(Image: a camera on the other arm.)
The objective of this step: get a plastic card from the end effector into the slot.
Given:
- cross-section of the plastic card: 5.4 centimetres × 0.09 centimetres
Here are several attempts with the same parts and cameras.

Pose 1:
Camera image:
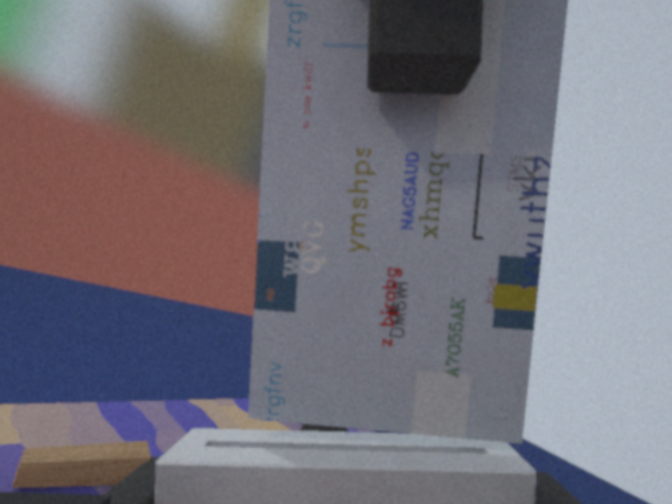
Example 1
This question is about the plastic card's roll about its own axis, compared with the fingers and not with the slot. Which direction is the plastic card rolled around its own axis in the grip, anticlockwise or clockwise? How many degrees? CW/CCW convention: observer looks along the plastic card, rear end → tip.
Clockwise, 3.2 degrees
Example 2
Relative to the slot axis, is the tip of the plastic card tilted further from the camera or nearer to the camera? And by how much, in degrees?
Further, 2.4 degrees
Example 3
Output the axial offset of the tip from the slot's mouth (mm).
3.4 mm

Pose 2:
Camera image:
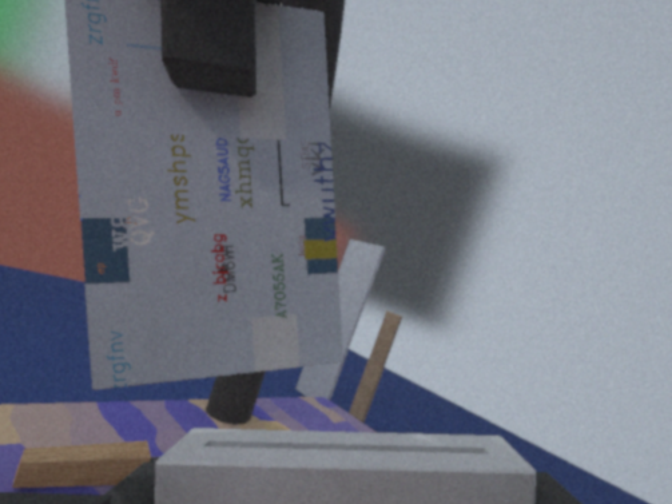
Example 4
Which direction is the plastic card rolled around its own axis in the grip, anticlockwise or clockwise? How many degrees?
0.0 degrees
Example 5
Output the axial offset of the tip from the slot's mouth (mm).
10.9 mm

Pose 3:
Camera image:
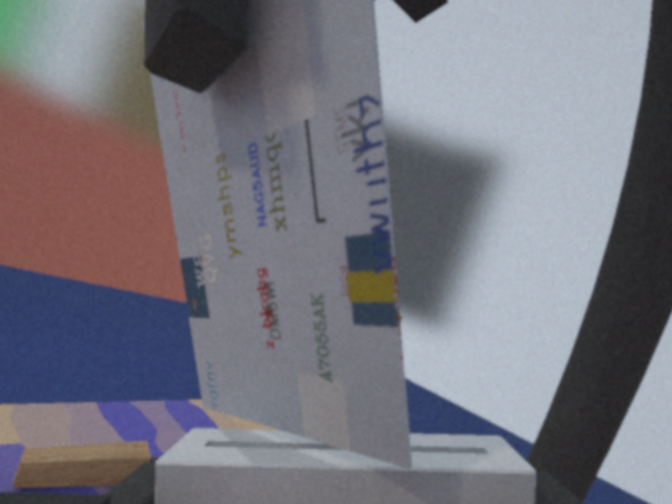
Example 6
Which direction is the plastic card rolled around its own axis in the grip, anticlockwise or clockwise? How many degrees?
Anticlockwise, 11.0 degrees
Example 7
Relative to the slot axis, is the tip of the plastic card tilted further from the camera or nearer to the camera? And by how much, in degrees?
Further, 5.4 degrees
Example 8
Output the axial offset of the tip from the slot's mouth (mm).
3.0 mm

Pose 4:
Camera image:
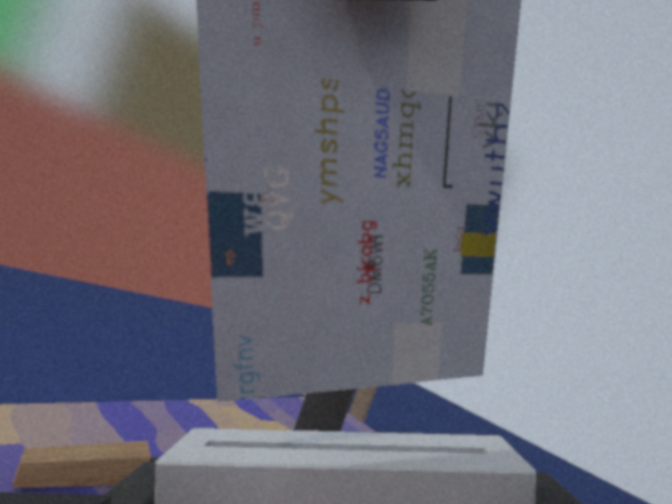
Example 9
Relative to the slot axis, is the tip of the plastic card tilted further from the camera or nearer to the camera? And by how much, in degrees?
Further, 9.7 degrees
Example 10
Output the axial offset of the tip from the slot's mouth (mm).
12.0 mm

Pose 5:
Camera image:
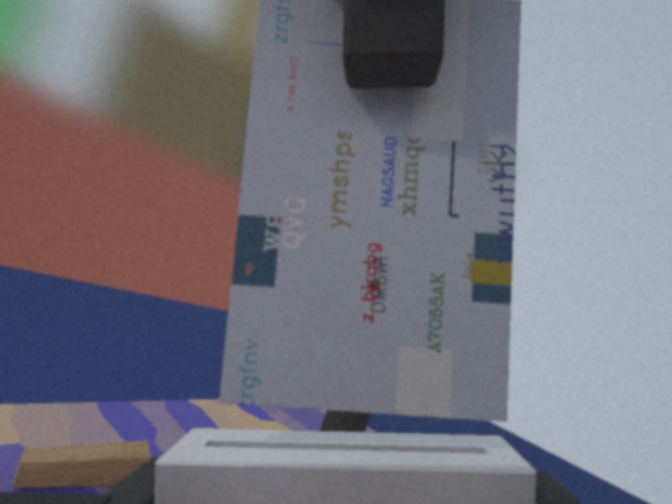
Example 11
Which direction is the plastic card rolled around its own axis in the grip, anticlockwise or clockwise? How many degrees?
Anticlockwise, 5.1 degrees
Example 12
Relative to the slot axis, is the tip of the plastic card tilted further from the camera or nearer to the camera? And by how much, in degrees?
Nearer, 5.7 degrees
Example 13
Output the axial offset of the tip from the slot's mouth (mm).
8.3 mm

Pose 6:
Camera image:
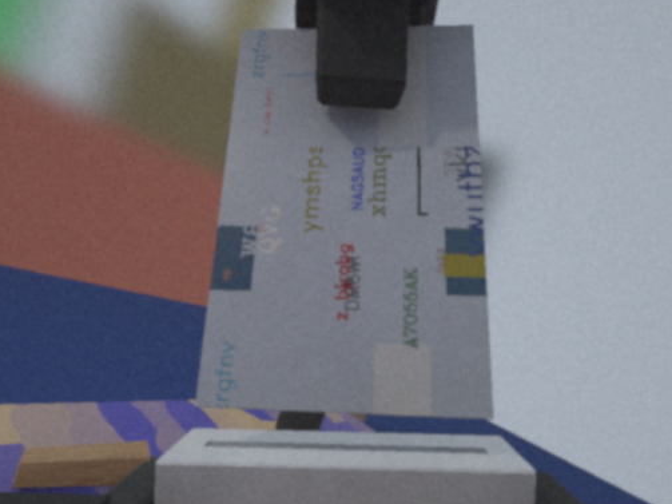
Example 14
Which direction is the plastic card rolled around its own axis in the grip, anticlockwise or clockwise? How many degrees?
Clockwise, 7.1 degrees
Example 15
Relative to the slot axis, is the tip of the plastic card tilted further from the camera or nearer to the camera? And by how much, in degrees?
Nearer, 13.3 degrees
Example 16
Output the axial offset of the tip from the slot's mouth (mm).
8.8 mm

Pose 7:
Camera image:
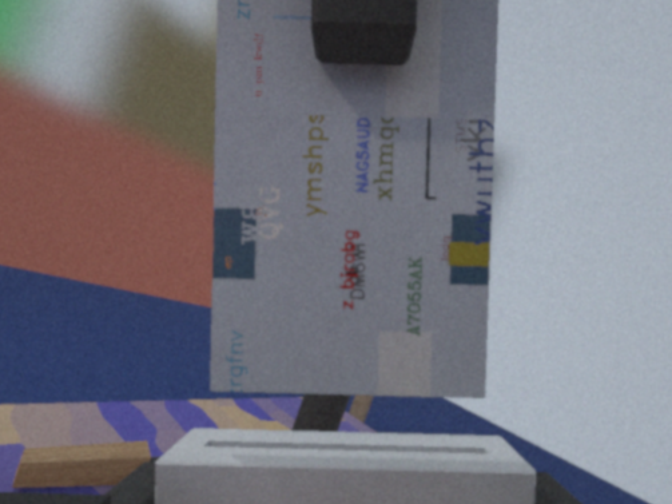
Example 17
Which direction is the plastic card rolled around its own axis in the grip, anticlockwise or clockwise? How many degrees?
0.0 degrees
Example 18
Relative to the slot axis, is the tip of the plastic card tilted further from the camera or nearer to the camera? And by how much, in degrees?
0.0 degrees
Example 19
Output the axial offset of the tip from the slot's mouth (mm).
10.5 mm
